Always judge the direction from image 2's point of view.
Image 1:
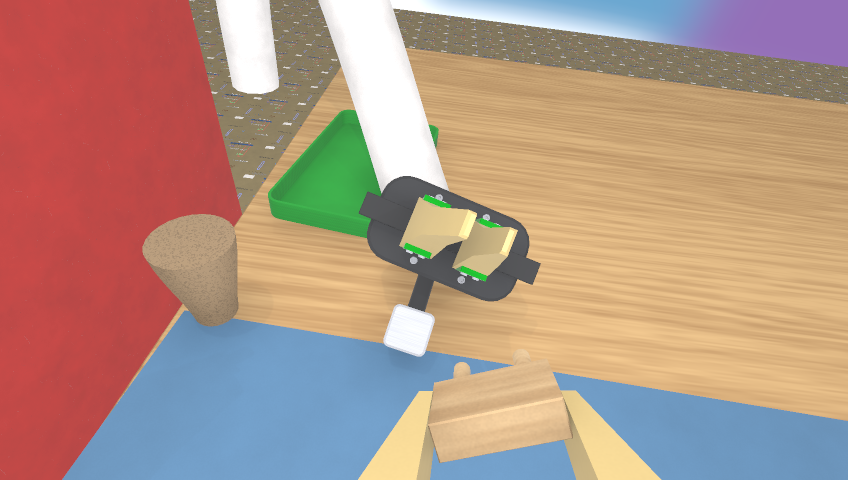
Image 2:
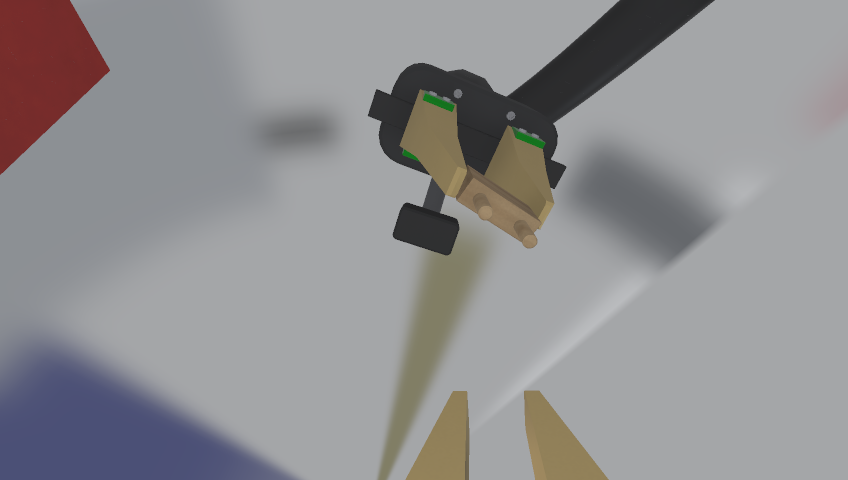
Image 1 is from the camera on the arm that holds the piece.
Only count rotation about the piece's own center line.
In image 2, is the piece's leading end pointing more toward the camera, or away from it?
Toward
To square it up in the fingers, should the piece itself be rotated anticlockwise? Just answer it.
Yes
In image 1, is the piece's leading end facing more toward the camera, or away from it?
Away
